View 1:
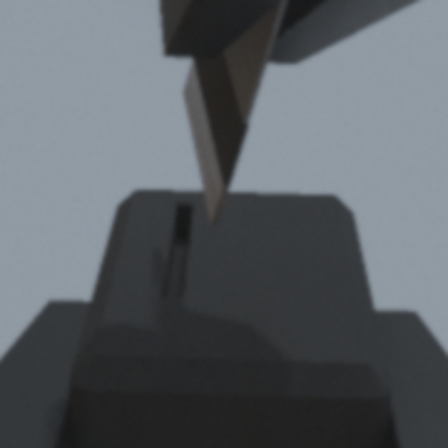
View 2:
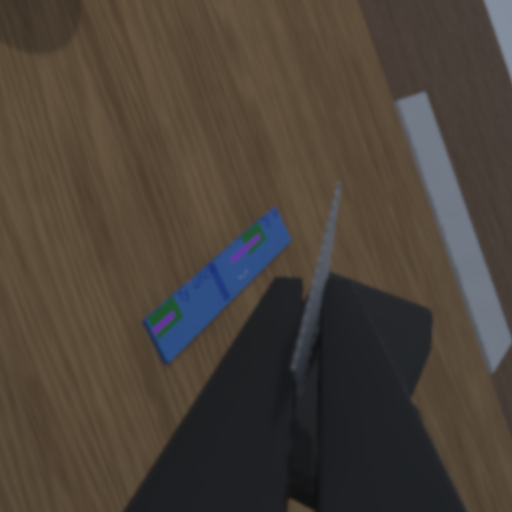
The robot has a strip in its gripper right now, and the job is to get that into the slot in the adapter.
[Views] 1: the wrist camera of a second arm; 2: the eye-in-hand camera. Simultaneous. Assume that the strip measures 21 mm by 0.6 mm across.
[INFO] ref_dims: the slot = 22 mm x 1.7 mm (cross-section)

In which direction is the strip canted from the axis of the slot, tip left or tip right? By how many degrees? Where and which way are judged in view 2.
left, 3 degrees

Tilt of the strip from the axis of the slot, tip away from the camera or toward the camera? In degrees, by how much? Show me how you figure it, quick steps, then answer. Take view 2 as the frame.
If it were straight, the strip would be seen about 26° from end-on
It's seen about 8° from end-on
Its tail end leans 26 - 8 = 18° toward the camera, so its tip points away from the camera
=> away, 18 degrees

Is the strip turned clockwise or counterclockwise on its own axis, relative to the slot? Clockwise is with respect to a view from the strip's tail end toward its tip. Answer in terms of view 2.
counterclockwise

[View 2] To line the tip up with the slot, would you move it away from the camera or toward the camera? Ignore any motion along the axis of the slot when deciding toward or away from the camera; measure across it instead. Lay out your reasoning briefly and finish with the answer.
View 2: tip at (312, 341), slot at (317, 345)
View 1: tip at (199, 154), slot at (179, 245)
Let g be the gap along the axis, d the offset away from view 2's camera, and s the offset to the right in view 2
s ≈ -0.7 mm
In view 2 it looks 0.9 mm out along the axis: 0.43 g + 0.9 d + 0.01 s = 0.9
In view 1 it looks 8.1 mm out along the axis: 0.92 g + 0.32 d + 0.23 s = 8.1
Solving: g = 10.3 mm, d = -3.9 mm
=> away

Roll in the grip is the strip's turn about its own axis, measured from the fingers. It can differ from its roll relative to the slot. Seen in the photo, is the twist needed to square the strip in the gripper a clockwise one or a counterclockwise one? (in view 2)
It's a counterclockwise twist.

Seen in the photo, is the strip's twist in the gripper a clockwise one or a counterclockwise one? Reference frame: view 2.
It's a clockwise twist.

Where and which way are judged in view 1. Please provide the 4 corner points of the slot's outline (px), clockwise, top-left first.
(176, 202), (193, 203), (181, 295), (162, 295)

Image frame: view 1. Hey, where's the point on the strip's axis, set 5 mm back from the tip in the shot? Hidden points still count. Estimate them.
(212, 107)

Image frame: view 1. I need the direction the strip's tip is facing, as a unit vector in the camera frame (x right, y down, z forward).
[-0.25, 0.83, 0.50]

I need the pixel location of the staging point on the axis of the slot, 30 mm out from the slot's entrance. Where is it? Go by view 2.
(298, 265)

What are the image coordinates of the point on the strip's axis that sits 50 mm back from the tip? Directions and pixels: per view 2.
(316, 281)

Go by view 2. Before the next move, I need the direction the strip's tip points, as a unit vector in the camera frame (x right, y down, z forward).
[0.01, 0.37, 0.93]

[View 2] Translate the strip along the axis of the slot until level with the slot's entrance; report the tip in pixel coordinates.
(318, 365)

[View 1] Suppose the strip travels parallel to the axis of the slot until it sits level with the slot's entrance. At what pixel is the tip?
(197, 260)
